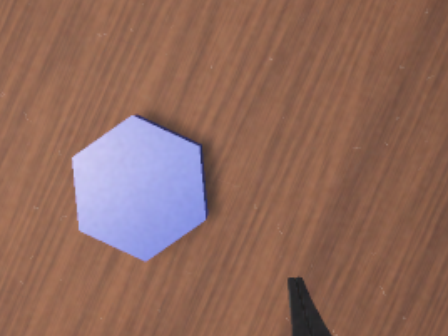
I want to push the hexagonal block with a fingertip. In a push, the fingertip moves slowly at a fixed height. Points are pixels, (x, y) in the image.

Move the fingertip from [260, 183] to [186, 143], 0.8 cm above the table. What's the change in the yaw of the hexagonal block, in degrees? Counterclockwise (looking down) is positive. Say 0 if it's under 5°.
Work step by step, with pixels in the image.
In the image, it goes mostly left.
The center of mass is at [141, 186].
The push's line passes above the center of mass.
Pushing left, above the center of mass, turns it counterclockwise.
Answer: 11
